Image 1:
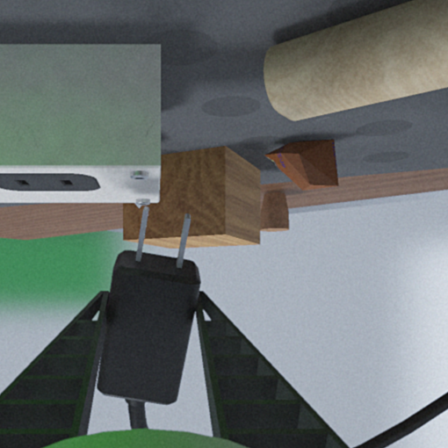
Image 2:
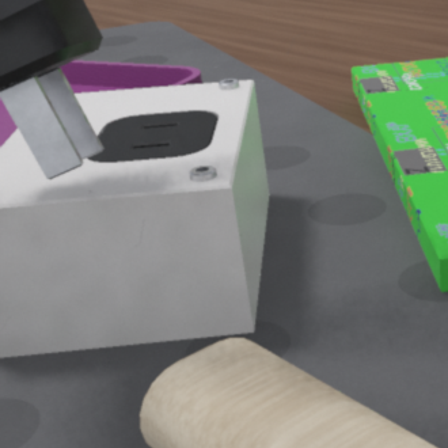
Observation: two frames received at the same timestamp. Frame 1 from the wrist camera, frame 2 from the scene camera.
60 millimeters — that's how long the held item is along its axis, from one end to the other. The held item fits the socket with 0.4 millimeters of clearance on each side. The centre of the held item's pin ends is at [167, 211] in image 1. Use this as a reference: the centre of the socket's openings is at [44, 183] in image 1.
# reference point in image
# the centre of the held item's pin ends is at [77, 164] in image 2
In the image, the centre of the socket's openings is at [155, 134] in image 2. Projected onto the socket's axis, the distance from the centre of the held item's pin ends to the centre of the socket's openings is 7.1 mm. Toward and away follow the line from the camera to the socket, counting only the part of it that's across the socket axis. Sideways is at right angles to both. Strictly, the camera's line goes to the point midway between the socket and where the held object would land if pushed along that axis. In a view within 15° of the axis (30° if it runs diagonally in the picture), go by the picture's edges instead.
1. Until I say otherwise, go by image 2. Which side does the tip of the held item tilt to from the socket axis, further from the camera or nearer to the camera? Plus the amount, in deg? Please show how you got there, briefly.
If it were straight, the held item would be seen about 71° from end-on
It's seen about 86° from end-on
Its back end leans 86 - 71 = 15° further from the camera, so its tip points nearer to the camera
Answer: Nearer, 15°
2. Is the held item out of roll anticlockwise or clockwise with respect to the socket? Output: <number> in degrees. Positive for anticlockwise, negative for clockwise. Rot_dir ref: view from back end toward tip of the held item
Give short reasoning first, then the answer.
Across its tip, its midline runs from [61, 172] to [94, 157]
Matched to the socket, that would run from [61, 172] to [94, 157]
So it's rolled about 0°
Answer: 0
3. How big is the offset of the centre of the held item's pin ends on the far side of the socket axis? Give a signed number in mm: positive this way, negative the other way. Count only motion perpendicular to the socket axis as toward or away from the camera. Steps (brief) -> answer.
Image 2: tip at [77, 164], socket at [155, 134]
Image 1: tip at [167, 211], socket at [44, 183]
Let g be the gap along the axis, d the offset away from image 2's camera, and s the offset to the right in image 2
s ≈ -14.9 mm
In image 2 it looks -3.2 mm out along the axis: 0.95 g + 0.3 d + 0.01 s = -3.2
In image 1 it looks 35.8 mm across the axis (right is positive): -0.9 d - 0.43 s = 35.8
Solving: g = 7.1 mm, d = -32.7 mm
Answer: -32.7
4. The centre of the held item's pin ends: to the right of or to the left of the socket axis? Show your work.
Tip at [77, 164], socket at [155, 134]
Gap along the axis ≈ 7.1 mm
Pushed straight in, it lands at [86, 202]
Its miss has a component of 81.0 px to the left
Scale that way ≈ 5.45 px/mm
Offset = 81.0 / 5.45 = 14.9 mm
Answer: Left
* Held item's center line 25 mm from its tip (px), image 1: [154, 289]
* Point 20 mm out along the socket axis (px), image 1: [45, 253]
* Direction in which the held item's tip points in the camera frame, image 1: [0.16, -0.92, -0.35]
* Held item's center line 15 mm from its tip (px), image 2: [32, 84]
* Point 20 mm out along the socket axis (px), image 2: [137, 39]
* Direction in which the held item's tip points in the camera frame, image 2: [0.39, 0.87, 0.29]
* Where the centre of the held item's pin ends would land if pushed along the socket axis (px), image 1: [167, 187]
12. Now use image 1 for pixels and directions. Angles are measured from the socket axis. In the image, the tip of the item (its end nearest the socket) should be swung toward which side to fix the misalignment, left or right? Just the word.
left
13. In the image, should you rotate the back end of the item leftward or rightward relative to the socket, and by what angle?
Rightward, 7°
